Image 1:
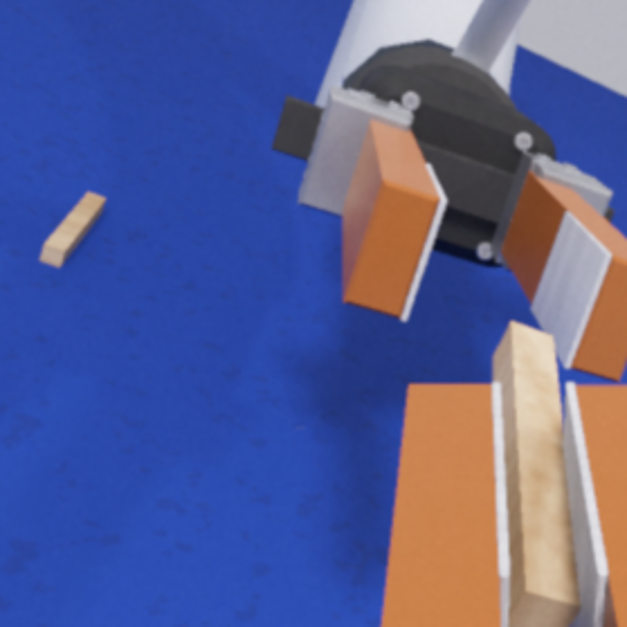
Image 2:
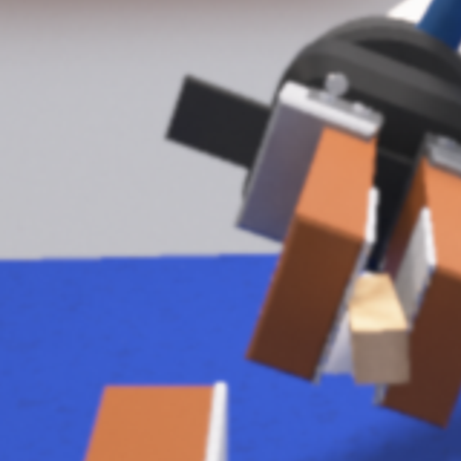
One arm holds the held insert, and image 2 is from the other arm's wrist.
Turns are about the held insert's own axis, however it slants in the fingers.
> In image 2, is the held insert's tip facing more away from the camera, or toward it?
Toward

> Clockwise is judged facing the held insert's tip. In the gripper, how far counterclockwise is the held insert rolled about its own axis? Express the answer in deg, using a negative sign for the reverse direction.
23

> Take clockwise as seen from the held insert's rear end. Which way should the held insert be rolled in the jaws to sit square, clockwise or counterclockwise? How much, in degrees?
Counterclockwise, 23°

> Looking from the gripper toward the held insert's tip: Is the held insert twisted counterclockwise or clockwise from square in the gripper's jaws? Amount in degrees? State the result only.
Clockwise, 23°

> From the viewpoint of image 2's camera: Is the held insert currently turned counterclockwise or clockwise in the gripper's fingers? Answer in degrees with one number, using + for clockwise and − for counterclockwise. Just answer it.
-23
